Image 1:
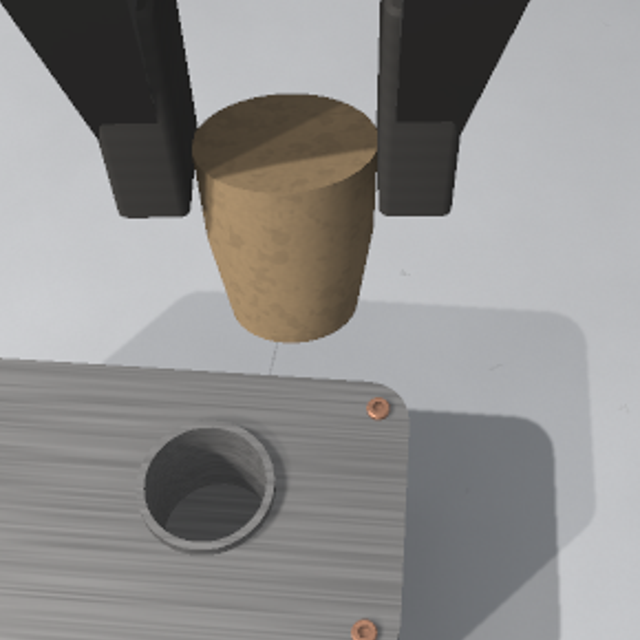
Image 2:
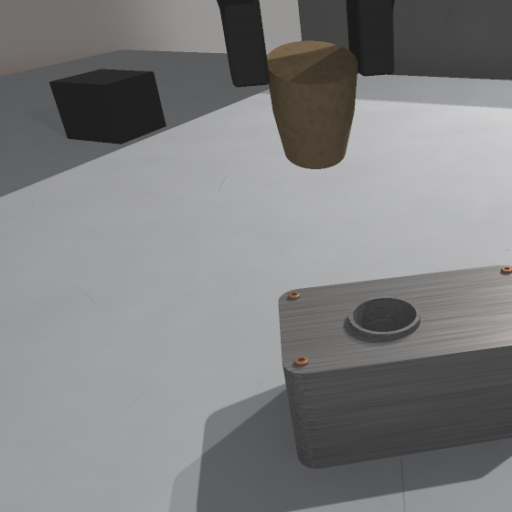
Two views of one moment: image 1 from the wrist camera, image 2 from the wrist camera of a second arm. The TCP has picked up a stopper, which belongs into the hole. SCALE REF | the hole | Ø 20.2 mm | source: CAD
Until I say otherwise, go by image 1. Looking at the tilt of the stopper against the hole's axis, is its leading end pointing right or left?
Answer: Left
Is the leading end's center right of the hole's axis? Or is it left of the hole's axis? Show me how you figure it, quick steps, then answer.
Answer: Leading end at [294, 300], hole at [205, 483]
Gap along the axis ≈ 53.8 mm
Pushed straight in, it lands at [308, 477]
Its miss has a component of 102.2 px right
Scale that way ≈ 6.09 px/mm
Offset = 102.2 / 6.09 = 16.8 mm
Answer: Right
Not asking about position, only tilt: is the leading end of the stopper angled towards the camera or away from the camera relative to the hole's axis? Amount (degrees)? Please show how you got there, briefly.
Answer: Leading end at [294, 300]
20 mm back along its center line: [286, 166]
If it were straight, that would be at [287, 202]
The difference has a component of 40.9 px away from the camera
At about 6.99 px/mm, that's 40.9 / 6.99 = 5.9 mm
Its top leans asin(5.9 / 20) = 17° that way, so its leading end points towards the camera
Answer: Towards, 17°
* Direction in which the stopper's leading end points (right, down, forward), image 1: [0.03, 0.79, 0.62]
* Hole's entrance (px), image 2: [384, 314]
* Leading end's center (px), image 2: [315, 151]
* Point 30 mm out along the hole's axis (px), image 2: [380, 226]
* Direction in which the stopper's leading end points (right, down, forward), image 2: [-0.06, 0.64, 0.76]
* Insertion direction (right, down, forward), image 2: [0.03, 0.83, 0.55]
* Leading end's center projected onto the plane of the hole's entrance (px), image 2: [332, 324]
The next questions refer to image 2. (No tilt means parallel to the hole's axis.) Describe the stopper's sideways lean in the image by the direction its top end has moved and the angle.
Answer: Right, 4°
